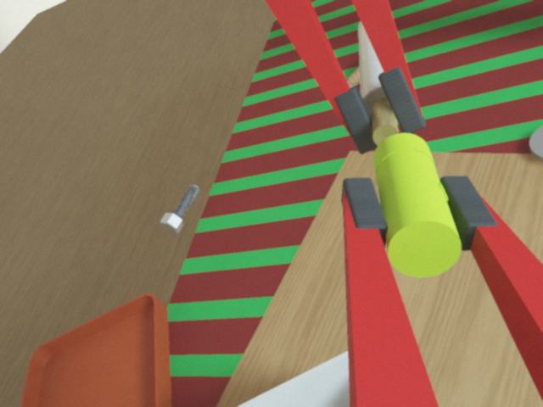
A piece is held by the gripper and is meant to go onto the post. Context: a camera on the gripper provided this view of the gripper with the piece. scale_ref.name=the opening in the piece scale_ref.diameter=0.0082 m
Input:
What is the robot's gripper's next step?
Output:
Swing the piece's back end 2 degrees left, pivoting on its leading end. Shift the piece 4 mm left and 1 mm towards the camera. Then push it straight on.
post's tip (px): (385, 136)
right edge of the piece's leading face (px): (430, 153)
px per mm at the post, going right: 3.4
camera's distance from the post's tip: 16.2 cm
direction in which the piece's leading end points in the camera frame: [0.09, -0.54, 0.84]
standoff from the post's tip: 12 mm
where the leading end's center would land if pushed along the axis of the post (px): (398, 138)
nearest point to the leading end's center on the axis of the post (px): (388, 155)
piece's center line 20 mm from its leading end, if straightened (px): (407, 196)
